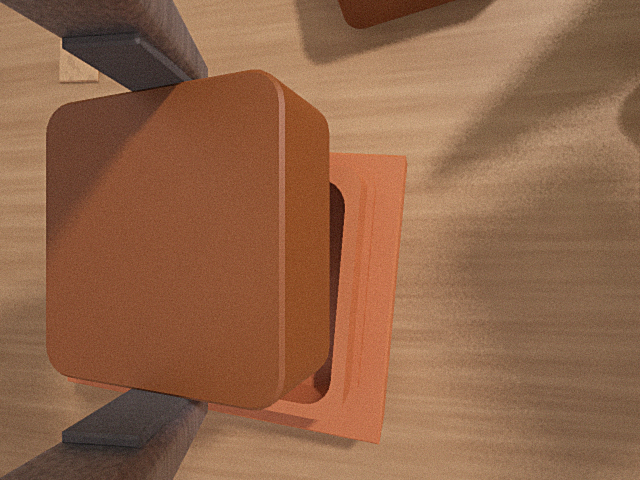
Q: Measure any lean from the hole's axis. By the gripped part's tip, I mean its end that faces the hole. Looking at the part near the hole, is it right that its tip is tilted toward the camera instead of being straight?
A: Yes

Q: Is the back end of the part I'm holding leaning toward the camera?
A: No.

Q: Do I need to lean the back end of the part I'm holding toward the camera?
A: Yes.

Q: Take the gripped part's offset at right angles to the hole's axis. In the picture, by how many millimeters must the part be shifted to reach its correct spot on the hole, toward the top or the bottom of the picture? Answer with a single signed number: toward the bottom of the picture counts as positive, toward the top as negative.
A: +10.9 mm

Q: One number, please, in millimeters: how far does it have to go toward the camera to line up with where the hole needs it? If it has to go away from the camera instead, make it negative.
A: -5.0 mm

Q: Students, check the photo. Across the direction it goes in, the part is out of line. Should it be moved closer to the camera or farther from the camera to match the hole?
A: Farther

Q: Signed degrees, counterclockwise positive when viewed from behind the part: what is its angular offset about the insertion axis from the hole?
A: +6

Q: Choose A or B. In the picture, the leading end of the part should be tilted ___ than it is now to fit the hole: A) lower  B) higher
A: B

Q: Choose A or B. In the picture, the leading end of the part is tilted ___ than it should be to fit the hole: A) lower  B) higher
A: A

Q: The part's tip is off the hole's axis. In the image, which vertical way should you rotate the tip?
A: Up
